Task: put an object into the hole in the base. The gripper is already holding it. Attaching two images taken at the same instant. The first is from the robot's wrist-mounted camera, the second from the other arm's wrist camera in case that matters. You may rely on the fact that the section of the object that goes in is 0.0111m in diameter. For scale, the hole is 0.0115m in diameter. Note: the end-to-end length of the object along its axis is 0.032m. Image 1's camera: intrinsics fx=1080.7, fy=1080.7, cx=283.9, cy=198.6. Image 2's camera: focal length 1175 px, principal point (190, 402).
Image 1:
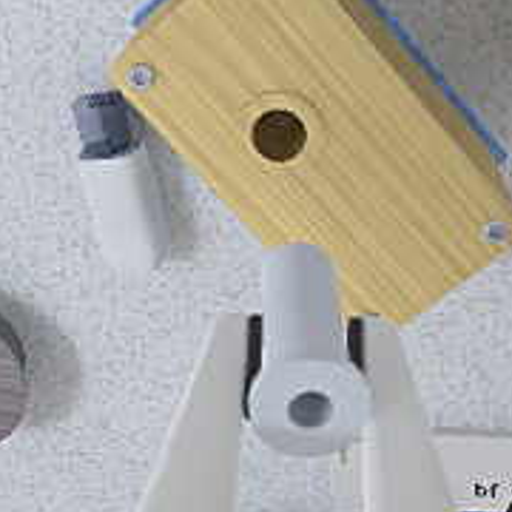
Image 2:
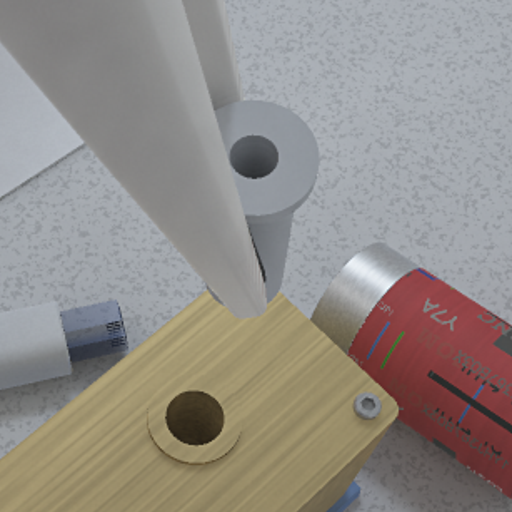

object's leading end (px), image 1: (297, 274)
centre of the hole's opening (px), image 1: (278, 135)
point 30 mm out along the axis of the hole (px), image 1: (272, 187)
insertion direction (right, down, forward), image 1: [0.03, -0.36, 0.93]
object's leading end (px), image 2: (243, 274)
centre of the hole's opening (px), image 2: (195, 417)
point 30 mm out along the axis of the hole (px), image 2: (212, 350)
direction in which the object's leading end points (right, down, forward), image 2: [0.00, 0.32, 0.95]
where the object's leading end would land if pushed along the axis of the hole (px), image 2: (195, 443)
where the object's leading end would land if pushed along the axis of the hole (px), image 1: (304, 136)
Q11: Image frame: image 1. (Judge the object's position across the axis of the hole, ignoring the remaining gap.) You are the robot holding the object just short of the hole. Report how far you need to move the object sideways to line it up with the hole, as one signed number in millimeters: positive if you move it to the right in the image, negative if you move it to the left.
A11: -5.2 mm
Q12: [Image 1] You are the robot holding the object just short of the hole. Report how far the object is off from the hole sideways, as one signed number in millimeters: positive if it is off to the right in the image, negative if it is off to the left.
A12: +5.2 mm
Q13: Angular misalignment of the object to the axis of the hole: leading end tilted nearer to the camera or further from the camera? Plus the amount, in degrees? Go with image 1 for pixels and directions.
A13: 6° nearer
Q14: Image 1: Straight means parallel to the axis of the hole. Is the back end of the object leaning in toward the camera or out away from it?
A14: away
